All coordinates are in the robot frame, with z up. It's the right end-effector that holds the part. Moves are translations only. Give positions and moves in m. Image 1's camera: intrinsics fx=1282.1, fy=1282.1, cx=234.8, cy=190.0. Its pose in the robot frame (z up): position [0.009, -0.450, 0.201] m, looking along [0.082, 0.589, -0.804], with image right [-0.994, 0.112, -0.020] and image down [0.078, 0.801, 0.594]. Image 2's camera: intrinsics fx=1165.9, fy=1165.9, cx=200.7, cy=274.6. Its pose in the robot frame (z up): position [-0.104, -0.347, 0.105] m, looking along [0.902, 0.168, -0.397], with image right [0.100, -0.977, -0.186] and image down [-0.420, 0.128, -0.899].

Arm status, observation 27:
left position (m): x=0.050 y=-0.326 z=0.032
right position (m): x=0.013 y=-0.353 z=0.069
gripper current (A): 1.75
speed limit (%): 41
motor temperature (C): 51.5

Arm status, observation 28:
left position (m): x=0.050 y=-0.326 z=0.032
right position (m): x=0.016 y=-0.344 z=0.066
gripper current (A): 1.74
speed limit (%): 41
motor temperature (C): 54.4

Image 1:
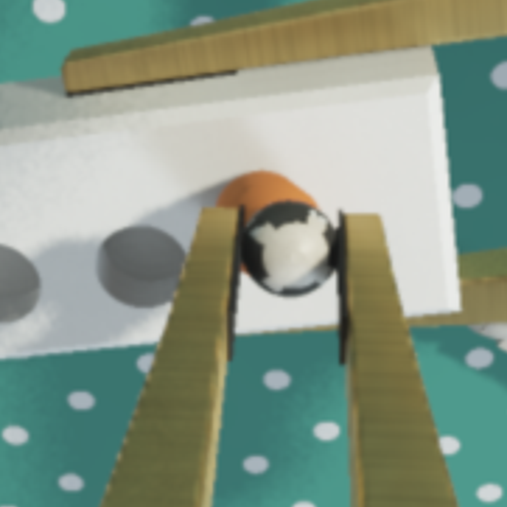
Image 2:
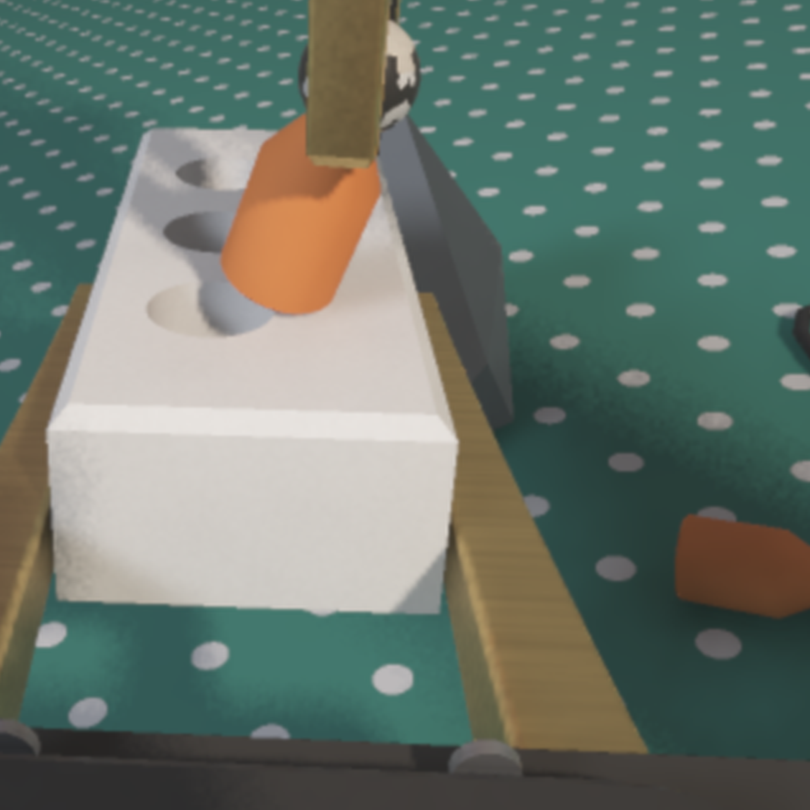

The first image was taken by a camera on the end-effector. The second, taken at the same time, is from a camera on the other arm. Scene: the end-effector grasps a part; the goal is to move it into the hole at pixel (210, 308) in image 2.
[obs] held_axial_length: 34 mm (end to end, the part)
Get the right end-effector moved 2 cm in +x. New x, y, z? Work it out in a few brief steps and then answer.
Now at x=0.016 y=-0.344 z=0.066
Move by x=0.020 y=0.000 z=0.000
x: 0.016 + 0.020 = 0.036
y: -0.344 + 0.000 = -0.344
z: 0.066 + 0.000 = 0.066
So: x=0.036 y=-0.344 z=0.066

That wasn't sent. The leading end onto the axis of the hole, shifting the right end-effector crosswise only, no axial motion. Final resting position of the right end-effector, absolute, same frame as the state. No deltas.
x=0.012 y=-0.337 z=0.067
